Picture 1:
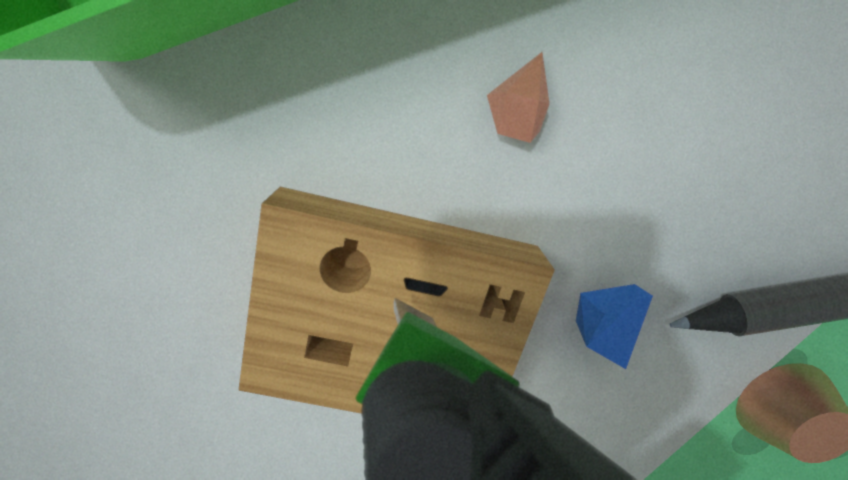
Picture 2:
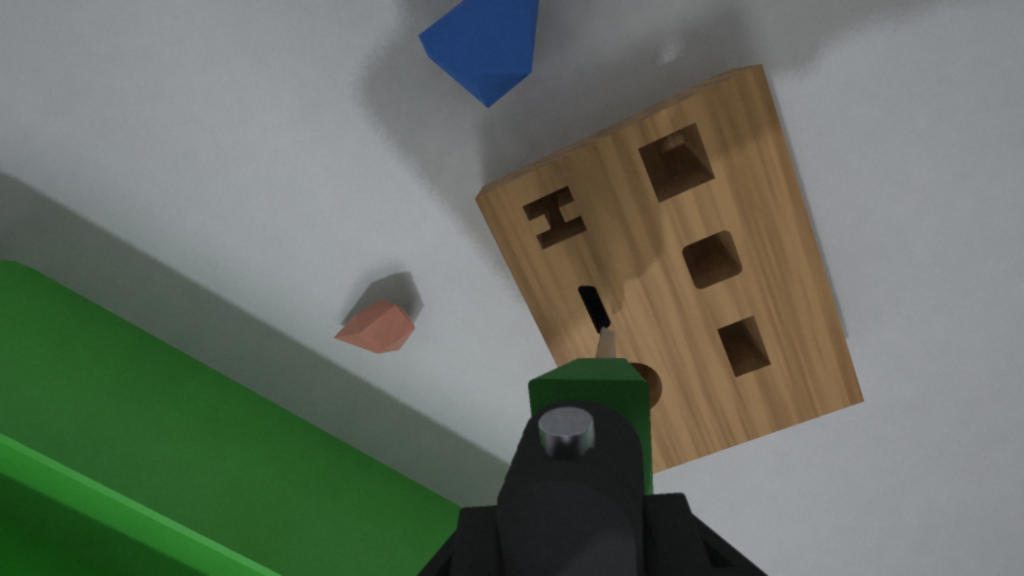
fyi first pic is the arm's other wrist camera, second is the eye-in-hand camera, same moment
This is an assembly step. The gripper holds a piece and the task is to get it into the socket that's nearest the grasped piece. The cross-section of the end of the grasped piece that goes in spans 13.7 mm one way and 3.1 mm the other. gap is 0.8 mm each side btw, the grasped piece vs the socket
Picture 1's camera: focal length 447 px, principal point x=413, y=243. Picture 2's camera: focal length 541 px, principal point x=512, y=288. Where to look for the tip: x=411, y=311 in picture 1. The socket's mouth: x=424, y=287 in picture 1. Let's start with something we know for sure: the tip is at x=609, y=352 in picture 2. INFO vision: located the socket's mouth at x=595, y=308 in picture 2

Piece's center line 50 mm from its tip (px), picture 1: x=447, y=412
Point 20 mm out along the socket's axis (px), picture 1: x=426, y=318
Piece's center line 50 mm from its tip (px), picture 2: x=587, y=486
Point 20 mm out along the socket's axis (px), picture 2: x=604, y=339
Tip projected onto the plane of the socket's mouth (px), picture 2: x=601, y=323
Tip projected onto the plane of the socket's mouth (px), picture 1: x=411, y=284

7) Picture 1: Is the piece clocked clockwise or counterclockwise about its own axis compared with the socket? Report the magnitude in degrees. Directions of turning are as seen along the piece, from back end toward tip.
Clockwise, 18.7 degrees

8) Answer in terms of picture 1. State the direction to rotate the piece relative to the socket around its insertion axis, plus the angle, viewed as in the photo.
counterclockwise, 18.7°

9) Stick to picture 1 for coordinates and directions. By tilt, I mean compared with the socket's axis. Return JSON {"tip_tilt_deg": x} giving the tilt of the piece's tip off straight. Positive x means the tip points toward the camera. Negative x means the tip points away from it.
{"tip_tilt_deg": -7.7}

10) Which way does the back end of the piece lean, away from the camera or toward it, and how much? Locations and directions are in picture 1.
Toward the camera, 7.7 degrees.

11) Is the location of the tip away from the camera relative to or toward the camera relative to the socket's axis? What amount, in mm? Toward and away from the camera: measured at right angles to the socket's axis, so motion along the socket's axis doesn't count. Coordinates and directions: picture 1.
Toward, 1.4 mm

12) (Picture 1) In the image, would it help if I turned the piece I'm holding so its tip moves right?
Yes

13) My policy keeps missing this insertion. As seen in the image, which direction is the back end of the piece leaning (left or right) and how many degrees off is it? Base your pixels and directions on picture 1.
Right, 8.0 degrees

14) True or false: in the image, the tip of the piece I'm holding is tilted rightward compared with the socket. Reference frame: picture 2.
True

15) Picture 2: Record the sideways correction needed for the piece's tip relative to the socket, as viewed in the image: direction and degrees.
Left, 10.2°

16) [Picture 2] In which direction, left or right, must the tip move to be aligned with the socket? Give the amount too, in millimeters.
Left, 0.5 mm
